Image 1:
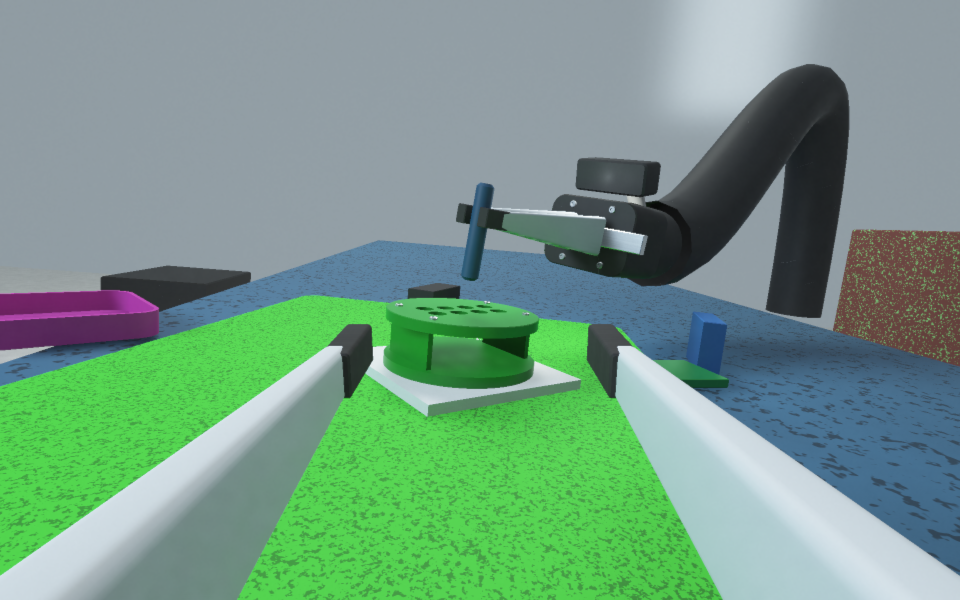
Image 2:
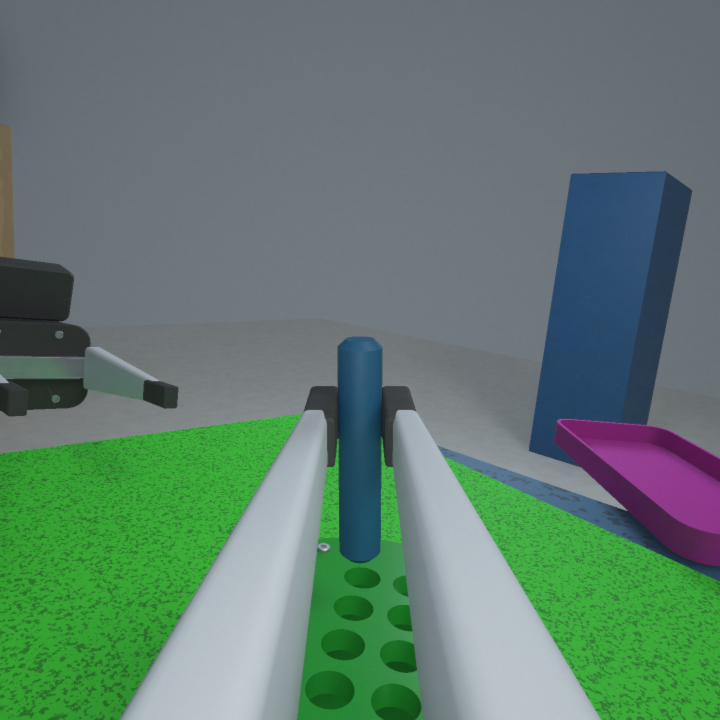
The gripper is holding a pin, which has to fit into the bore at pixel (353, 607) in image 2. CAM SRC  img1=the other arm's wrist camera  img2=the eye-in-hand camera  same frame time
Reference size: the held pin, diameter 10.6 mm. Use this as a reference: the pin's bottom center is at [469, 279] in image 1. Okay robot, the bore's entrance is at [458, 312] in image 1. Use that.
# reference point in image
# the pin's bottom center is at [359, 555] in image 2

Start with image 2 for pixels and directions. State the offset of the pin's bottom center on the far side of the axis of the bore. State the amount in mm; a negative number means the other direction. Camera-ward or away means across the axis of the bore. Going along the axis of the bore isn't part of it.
-6.2
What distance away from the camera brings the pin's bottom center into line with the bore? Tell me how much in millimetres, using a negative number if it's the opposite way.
6.2
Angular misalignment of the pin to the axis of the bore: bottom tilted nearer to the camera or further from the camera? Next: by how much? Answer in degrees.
3 degrees further
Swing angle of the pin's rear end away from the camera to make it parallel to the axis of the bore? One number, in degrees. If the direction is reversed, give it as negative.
3
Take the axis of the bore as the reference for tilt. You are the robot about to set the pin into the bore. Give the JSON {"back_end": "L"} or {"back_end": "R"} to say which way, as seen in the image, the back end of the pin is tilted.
{"back_end": "L"}
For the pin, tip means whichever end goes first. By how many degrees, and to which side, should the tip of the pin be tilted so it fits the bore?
5° to the left
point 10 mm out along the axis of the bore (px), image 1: [460, 295]
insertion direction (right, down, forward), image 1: [-0.09, 0.99, 0.15]
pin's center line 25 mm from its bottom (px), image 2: [359, 465]
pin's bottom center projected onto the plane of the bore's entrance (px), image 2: [353, 622]
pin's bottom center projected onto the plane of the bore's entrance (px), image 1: [466, 311]
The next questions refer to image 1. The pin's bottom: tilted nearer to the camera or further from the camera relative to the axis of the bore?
further
